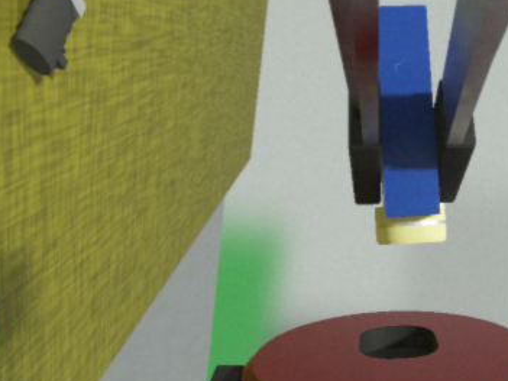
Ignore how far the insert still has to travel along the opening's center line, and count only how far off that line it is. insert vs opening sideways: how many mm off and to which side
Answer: 3.9 mm, right

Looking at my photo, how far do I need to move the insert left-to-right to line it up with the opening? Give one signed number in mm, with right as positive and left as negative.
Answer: -3.9 mm

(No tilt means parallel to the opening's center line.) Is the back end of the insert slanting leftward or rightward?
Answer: It slants leftward.

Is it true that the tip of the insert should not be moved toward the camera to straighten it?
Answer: Yes
